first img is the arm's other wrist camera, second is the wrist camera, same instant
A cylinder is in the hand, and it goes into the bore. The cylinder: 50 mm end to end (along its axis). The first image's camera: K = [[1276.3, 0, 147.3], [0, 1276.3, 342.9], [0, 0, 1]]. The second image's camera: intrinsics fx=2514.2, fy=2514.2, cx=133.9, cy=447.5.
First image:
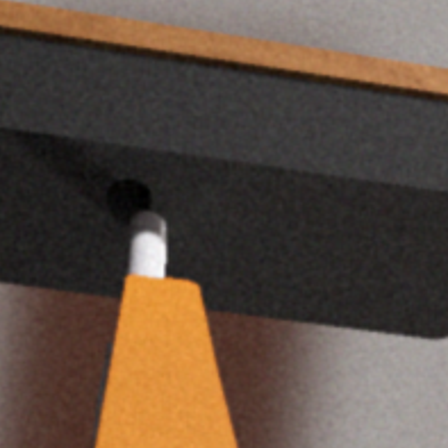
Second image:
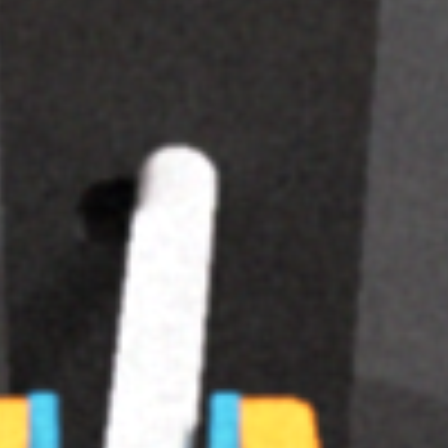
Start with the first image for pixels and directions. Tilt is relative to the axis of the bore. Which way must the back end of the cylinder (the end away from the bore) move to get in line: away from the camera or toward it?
Away from the camera
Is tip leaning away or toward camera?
away
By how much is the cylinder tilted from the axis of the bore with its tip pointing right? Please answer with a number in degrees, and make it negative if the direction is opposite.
2
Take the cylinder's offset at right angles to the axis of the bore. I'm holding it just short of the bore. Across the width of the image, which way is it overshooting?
To the right.
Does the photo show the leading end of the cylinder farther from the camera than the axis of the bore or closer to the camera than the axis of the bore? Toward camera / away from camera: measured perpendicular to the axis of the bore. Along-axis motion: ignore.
Farther
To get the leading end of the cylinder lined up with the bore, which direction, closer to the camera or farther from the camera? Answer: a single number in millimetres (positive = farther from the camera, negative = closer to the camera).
-4.8
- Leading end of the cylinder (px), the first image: (147, 227)
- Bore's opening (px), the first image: (127, 198)
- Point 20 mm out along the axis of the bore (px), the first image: (126, 281)
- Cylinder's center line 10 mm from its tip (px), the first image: (145, 263)
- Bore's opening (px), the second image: (119, 216)
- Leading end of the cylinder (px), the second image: (177, 179)
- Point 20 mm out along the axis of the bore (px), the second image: (118, 380)
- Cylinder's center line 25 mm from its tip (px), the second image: (155, 398)
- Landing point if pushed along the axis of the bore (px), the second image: (177, 176)
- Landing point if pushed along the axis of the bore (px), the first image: (147, 226)
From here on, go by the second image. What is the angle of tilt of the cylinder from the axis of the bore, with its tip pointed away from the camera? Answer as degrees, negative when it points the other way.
-2
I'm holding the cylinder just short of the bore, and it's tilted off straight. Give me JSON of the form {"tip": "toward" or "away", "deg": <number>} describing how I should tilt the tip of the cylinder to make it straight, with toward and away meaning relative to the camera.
{"tip": "away", "deg": 2}
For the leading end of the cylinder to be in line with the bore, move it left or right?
Left
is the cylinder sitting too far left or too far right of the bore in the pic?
too far right
